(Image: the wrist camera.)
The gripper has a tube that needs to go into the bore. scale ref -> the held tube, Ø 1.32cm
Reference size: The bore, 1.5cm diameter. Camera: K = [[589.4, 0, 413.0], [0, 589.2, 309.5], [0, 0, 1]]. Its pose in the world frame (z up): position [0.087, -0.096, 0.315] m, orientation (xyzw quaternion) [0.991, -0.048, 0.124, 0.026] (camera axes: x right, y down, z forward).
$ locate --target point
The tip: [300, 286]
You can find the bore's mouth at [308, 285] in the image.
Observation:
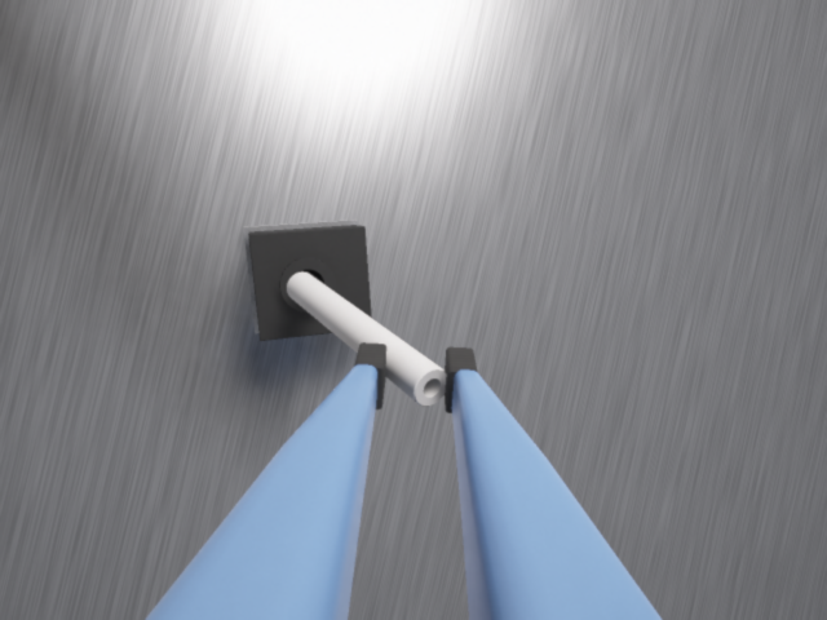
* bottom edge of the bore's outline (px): [309, 301]
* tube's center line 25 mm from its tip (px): [325, 305]
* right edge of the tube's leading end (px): [314, 284]
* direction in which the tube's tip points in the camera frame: [-0.55, -0.34, 0.76]
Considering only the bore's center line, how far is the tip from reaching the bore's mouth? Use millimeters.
Hard to tell when looking along the axis: about 0 to 25 mm. A look from the side would settle it.
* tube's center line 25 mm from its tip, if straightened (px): [305, 293]
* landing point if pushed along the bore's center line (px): [299, 283]
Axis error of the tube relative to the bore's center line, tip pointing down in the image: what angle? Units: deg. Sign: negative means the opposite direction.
-12
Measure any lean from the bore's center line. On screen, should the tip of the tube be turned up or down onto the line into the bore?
down
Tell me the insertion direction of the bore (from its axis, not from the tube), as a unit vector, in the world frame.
[0.00, 0.12, -0.99]
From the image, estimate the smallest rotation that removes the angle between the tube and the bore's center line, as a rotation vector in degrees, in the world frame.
[-14, -18, -2]
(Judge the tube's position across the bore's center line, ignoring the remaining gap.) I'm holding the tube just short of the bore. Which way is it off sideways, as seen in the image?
Left.
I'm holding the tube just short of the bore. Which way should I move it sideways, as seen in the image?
Right.
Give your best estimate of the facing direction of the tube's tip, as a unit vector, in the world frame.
[-0.31, 0.34, -0.89]
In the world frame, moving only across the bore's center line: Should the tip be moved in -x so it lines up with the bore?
no
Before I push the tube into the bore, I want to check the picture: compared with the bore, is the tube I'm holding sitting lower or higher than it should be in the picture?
higher
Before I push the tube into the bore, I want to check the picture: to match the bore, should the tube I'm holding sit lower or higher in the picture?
lower
